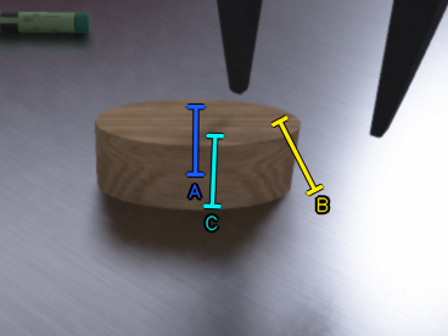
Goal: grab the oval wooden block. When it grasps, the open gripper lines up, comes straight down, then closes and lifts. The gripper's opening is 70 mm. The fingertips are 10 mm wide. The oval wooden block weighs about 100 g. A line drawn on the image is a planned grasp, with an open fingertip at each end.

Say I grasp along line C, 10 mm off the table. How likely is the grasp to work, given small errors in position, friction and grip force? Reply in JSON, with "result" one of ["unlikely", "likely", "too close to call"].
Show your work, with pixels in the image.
Open fingertips: (212, 206) and (215, 135)
Way in: clear.
The fingers overlap it by 29 mm from their tips.
Width at the pads: 50 mm
Once gripped, the pads press on it head-on.
Weight: about 100 g
Center of mass: (195, 152), 10 mm horizontally from the middle of where it's gripped
The pads can hold that.
Answer: {"result": "likely"}
